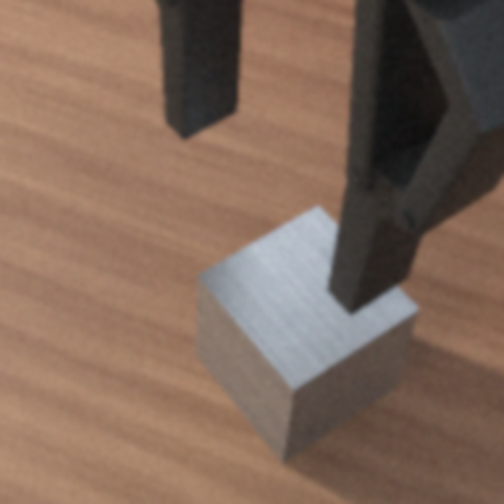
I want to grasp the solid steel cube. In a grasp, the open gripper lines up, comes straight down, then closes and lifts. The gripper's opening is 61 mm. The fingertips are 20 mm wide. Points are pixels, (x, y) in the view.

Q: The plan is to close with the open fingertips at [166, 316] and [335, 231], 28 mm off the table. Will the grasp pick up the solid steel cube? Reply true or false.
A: true
